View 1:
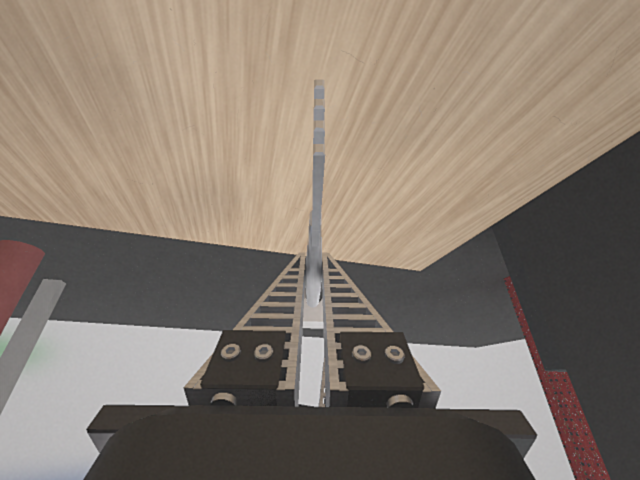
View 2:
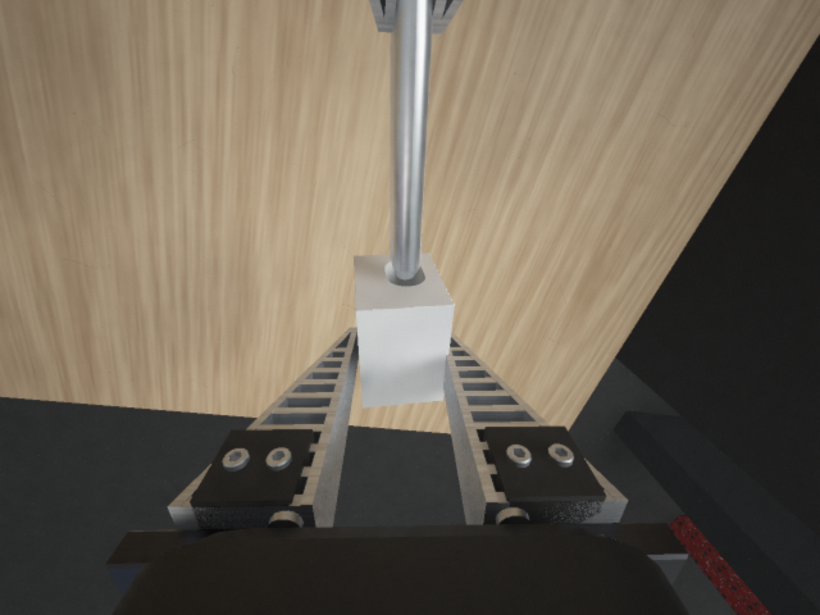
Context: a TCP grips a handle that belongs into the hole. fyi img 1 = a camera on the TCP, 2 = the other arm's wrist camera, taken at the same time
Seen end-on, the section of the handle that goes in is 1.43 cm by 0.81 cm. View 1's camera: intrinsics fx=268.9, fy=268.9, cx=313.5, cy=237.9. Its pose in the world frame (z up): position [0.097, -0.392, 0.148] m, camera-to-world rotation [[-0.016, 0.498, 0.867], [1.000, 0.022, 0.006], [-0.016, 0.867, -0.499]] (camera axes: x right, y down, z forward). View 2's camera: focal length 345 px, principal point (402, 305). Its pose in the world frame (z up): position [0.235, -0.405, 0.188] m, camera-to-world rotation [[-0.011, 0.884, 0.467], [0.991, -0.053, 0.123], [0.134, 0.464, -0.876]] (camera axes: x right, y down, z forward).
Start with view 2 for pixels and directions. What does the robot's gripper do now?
Shift the handle 5.7 mm farther from the camera. Then push it straight in.

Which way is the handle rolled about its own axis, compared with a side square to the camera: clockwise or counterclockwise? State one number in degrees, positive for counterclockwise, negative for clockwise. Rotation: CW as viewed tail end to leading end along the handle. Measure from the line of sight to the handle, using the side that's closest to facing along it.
8.9

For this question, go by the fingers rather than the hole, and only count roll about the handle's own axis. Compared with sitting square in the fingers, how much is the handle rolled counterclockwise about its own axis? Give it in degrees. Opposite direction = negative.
0.0
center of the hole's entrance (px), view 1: (314, 290)
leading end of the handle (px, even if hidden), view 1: (312, 297)
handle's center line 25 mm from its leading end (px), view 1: (313, 288)
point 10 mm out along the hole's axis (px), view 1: (314, 286)
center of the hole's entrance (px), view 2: (404, 272)
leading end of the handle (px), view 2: (404, 272)
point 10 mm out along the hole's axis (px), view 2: (405, 243)
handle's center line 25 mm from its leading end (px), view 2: (406, 189)
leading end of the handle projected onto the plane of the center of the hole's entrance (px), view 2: (404, 280)
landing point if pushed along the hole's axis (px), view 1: (312, 298)

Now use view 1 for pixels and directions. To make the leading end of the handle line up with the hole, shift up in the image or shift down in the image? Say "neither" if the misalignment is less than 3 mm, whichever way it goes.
up

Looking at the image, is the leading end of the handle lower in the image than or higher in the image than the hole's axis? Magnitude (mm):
5.7 mm lower
